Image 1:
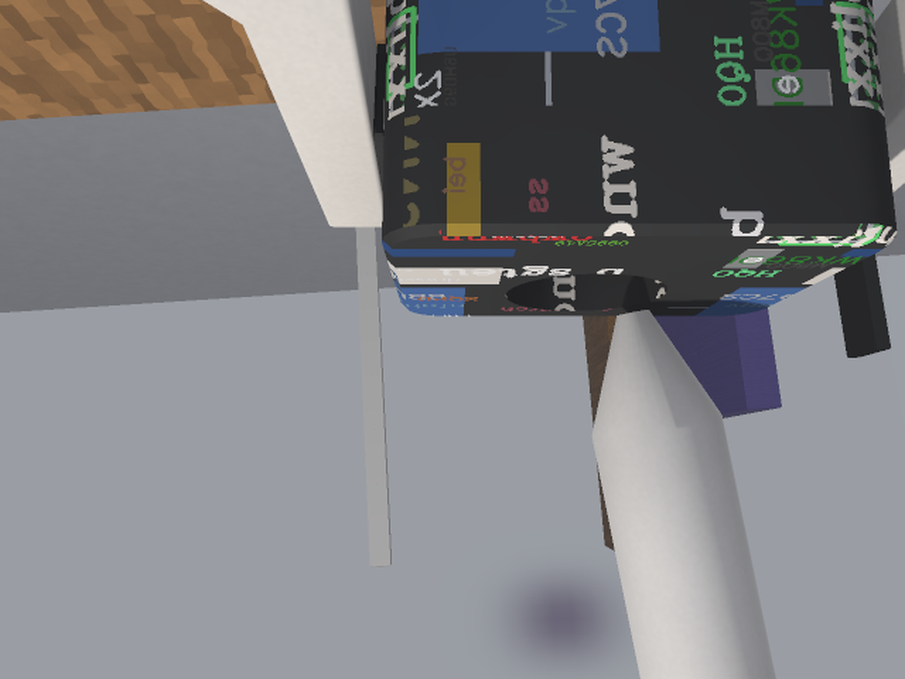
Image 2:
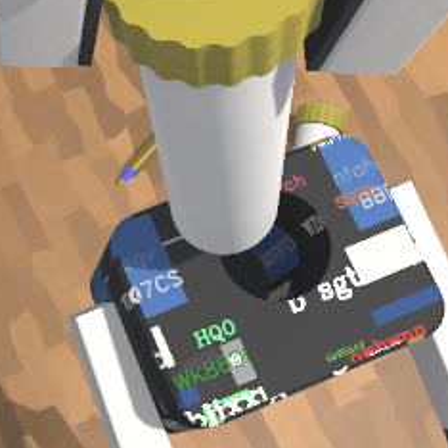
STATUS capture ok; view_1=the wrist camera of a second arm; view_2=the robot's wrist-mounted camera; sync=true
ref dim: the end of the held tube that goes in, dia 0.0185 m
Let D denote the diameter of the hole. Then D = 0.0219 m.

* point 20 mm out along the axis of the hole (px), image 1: x=589, y=440
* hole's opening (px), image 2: x=274, y=245
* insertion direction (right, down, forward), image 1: [0.00, -0.99, 0.17]
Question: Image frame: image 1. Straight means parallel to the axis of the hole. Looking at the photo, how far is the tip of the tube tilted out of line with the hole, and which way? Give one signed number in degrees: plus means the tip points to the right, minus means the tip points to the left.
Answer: -9°
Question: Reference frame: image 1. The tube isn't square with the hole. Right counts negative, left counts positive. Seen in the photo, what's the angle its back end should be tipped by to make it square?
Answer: 9°
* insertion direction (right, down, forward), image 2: [-0.02, 0.22, 0.97]
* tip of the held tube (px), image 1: x=632, y=312
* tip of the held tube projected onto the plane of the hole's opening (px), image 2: x=223, y=231
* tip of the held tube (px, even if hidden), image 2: x=224, y=229
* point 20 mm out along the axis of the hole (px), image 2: x=306, y=219
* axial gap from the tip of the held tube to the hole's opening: 1.3 mm
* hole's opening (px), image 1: x=585, y=294
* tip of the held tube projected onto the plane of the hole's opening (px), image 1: x=632, y=304
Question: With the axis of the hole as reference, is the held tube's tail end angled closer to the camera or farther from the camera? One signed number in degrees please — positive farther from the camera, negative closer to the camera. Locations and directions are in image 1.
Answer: 10
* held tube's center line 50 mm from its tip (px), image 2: x=220, y=133
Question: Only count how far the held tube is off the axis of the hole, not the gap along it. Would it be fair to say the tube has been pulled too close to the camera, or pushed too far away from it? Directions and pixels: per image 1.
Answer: pushed
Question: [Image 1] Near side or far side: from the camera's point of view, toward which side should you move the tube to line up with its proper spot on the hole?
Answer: Near side
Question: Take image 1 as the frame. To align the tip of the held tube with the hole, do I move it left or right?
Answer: left
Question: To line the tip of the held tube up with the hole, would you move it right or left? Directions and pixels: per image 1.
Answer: left
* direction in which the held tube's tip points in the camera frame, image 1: [-0.19, -0.98, 0.03]
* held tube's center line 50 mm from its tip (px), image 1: x=701, y=653
